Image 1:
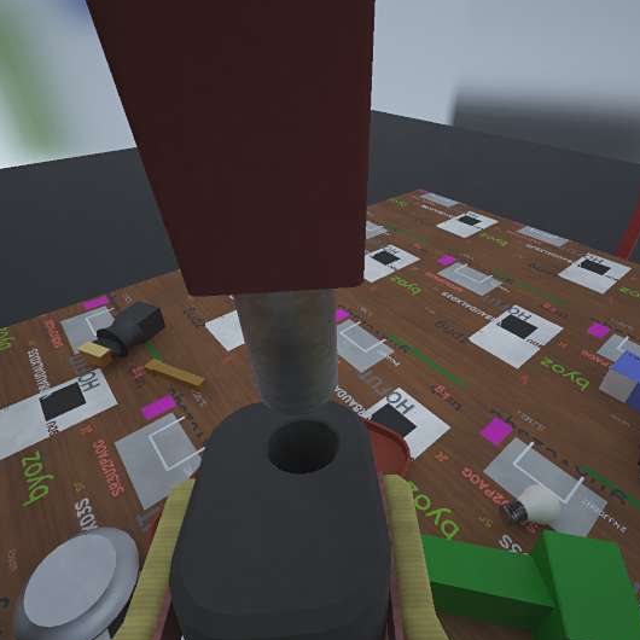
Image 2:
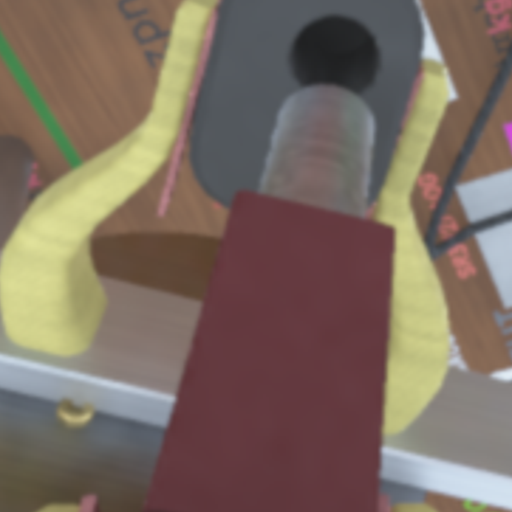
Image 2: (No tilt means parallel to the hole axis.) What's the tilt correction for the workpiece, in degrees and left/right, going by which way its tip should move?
5° left
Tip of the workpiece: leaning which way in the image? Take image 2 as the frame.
Right
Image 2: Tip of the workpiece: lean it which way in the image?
Left
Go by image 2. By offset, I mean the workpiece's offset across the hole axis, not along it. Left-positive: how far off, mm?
1 mm
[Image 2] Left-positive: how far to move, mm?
-1 mm
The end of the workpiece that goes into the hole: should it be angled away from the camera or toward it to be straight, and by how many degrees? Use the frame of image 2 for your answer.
Away from the camera, 16°
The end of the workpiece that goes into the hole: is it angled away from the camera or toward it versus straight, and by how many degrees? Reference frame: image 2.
Toward the camera, 16°
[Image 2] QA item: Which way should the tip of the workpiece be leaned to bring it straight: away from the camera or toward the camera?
The tip should be leaned 16° away from the camera.
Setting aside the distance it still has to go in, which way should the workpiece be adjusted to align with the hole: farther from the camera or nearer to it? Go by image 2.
Nearer
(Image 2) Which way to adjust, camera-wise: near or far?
Near.
